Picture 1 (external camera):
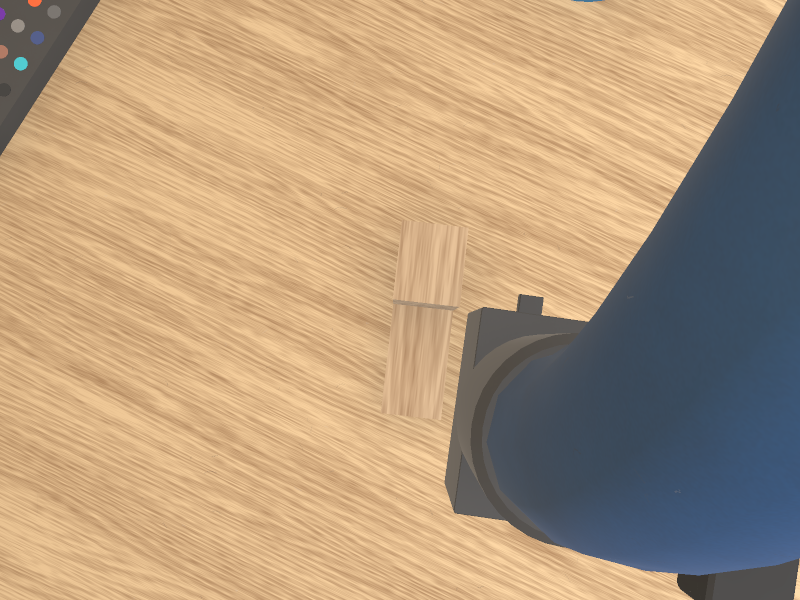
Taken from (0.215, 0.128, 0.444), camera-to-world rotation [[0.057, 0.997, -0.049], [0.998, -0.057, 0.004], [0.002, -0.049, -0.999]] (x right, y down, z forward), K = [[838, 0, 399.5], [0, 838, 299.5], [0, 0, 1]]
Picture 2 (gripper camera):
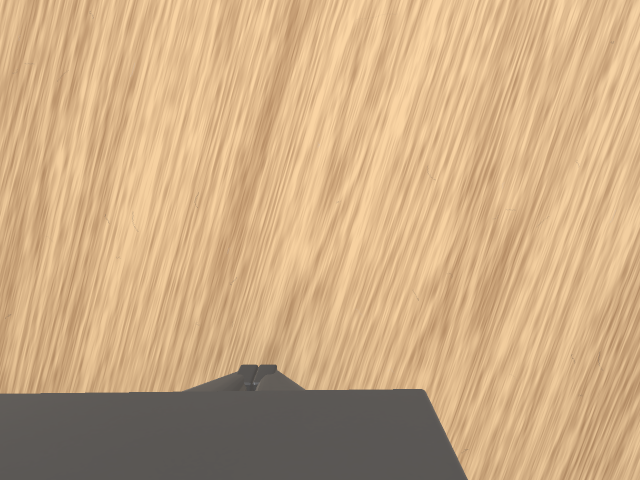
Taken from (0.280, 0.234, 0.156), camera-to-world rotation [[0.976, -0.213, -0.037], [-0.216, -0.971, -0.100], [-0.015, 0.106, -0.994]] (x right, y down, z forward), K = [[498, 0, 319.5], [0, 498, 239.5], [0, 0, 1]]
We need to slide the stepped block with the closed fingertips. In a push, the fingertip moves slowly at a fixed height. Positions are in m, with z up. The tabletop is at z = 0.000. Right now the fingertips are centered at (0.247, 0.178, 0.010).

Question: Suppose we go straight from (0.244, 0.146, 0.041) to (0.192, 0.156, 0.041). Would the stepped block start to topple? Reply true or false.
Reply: false
